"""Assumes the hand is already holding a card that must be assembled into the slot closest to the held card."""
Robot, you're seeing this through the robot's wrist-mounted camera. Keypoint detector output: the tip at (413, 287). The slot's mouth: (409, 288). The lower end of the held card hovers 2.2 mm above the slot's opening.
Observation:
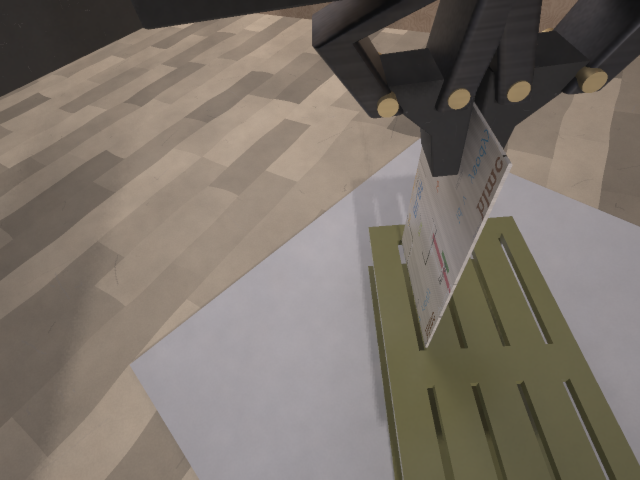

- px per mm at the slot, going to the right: 2.4
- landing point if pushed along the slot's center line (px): (412, 290)

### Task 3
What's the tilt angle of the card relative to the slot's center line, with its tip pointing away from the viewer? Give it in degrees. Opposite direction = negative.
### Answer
-1.8

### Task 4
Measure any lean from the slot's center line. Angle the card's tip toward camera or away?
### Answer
away

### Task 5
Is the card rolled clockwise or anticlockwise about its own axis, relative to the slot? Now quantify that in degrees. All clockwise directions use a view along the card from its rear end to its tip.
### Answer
0.0°

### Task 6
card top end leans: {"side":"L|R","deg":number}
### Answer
{"side":"R","deg":3.1}

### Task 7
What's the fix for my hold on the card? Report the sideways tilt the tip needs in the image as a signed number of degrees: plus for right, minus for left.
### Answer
3.1°
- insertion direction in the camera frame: [0.10, 0.64, 0.76]
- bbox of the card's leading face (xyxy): [402, 242, 426, 344]
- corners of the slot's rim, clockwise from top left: (396, 240), (402, 240), (426, 350), (419, 350)
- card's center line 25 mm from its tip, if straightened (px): (419, 252)

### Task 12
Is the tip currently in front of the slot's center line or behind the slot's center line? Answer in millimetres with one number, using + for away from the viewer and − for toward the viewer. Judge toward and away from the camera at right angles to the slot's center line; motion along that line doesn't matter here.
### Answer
-1
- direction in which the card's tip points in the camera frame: [0.04, 0.65, 0.76]
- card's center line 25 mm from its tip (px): (423, 251)
